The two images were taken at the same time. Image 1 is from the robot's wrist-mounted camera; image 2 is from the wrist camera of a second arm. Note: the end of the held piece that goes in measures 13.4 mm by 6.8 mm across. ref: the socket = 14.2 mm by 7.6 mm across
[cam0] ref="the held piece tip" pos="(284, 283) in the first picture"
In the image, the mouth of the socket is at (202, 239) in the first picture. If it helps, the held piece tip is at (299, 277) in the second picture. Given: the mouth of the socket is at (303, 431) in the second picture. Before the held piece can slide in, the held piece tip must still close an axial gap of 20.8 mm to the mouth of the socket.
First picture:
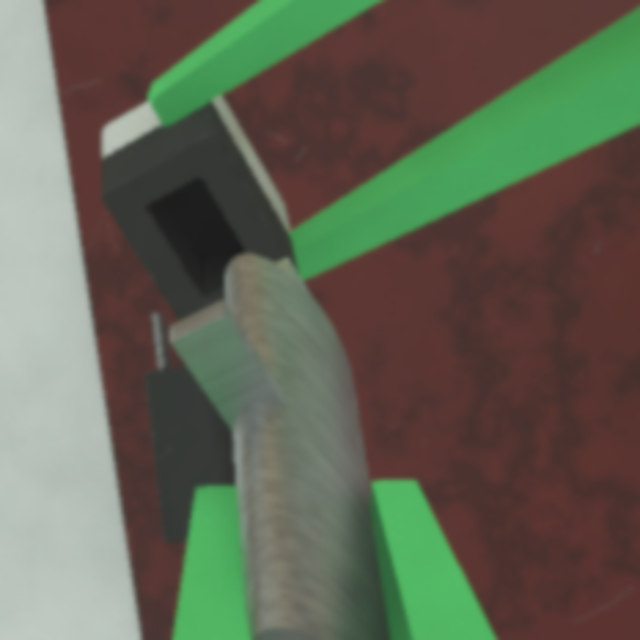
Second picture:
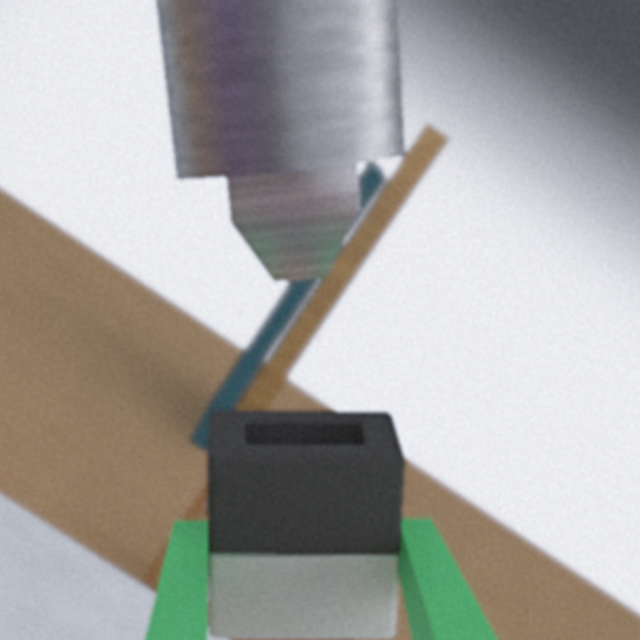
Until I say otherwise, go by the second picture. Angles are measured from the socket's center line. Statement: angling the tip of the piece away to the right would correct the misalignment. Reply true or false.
false
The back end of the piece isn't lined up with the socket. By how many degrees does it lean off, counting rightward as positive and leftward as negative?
-6°
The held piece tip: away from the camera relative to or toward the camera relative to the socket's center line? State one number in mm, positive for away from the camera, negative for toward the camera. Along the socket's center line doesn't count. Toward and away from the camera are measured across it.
-9.0
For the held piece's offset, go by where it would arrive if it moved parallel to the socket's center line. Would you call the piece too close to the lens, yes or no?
Yes
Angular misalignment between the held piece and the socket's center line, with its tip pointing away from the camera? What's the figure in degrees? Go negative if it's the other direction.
-4
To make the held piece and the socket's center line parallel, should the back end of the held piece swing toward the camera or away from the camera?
Toward
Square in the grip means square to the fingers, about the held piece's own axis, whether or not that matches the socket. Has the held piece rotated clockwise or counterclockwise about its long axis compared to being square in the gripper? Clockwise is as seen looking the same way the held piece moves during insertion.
Counterclockwise
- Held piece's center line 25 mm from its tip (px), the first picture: (299, 416)
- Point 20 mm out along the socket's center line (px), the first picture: (209, 309)
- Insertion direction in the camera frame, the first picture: [-0.04, -0.54, 0.84]
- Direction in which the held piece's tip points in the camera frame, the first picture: [-0.03, -0.64, 0.77]
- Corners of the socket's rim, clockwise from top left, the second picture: (244, 420), (360, 420), (366, 443), (244, 443)
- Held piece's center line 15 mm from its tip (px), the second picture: (287, 130)
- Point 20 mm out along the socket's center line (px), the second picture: (307, 265)
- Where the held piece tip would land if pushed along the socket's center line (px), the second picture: (295, 460)
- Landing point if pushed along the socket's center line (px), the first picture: (270, 213)
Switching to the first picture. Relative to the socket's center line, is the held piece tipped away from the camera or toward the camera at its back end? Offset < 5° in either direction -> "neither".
Away
